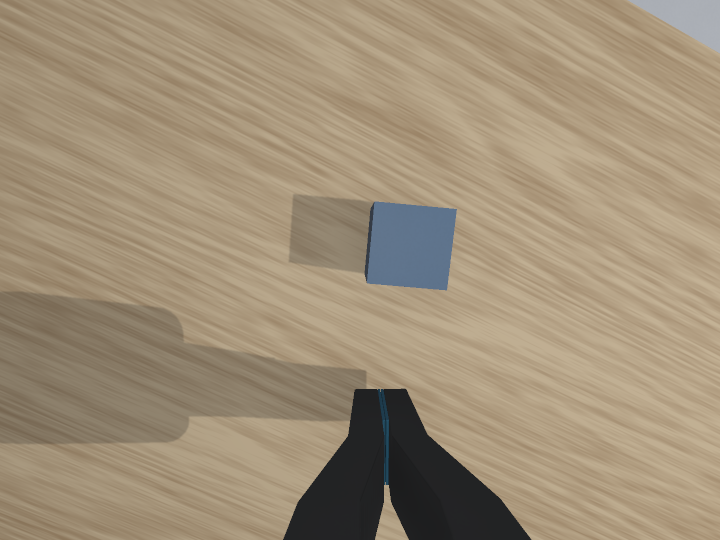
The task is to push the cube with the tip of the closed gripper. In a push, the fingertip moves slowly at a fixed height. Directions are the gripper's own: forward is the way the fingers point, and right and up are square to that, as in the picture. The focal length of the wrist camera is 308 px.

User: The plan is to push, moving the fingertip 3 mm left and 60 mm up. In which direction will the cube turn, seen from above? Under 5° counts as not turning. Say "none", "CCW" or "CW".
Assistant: CW

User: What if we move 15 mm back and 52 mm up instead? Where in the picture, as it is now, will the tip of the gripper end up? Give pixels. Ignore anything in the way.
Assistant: (384, 301)
